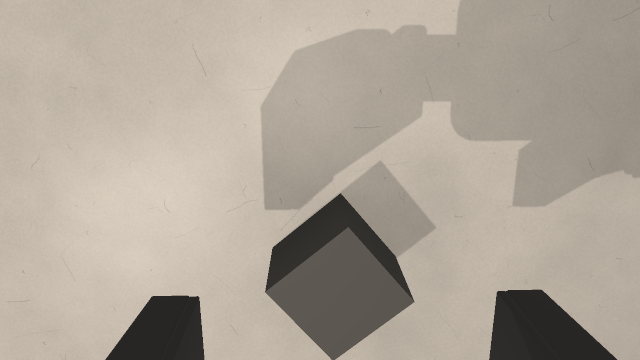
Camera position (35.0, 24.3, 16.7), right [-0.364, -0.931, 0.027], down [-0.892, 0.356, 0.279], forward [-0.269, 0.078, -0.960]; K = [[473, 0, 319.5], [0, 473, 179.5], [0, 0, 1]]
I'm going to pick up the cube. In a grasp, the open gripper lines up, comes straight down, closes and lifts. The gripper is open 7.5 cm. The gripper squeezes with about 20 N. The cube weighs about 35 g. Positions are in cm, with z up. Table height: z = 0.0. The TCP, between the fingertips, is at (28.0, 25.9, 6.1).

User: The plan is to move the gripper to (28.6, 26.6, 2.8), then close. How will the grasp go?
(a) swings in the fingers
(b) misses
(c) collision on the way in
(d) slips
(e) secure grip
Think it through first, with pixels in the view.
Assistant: Open fingertips: (194, 264) and (427, 260)
Their height above the table: 2.8 cm
Way in: clear.
The fingers overlap it by 0.5 cm from their tips.
Width at the pads: 4.3 cm
Once gripped, the pads press on it about 15° from head-on.
Weight: about 35 g
Center of mass: (337, 272), 0.8 cm horizontally from the middle of where it's gripped
The pads can hold that.
Answer: e
